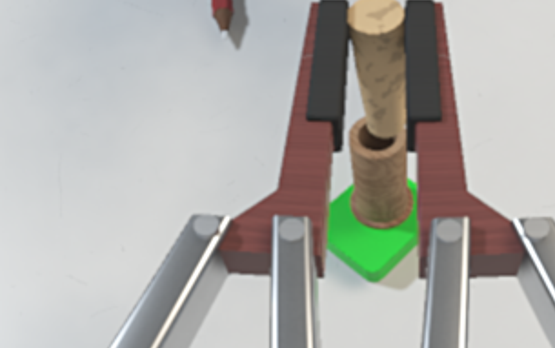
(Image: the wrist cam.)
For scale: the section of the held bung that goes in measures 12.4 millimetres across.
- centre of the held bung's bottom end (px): (386, 122)
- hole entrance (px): (377, 135)
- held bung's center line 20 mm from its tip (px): (381, 72)
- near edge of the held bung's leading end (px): (387, 137)
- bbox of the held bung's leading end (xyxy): [367, 107, 405, 137]
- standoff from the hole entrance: 40.5 mm
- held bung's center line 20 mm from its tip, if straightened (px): (383, 72)
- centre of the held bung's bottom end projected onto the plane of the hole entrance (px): (390, 201)
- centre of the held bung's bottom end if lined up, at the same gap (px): (372, 52)
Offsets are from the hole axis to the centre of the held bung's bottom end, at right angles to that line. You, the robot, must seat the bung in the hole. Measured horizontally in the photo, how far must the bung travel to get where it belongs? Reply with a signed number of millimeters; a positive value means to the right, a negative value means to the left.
-2.9 mm
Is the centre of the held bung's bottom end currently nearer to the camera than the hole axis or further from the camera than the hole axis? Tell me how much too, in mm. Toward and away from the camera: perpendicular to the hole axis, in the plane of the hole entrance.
26.5 mm nearer
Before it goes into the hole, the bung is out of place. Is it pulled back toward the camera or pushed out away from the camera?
Pulled back
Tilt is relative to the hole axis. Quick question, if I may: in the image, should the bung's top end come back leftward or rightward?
It should come back 2° rightward.
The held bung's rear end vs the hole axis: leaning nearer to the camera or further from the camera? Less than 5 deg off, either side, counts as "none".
none
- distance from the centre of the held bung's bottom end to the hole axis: 26.7 mm
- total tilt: 2 deg
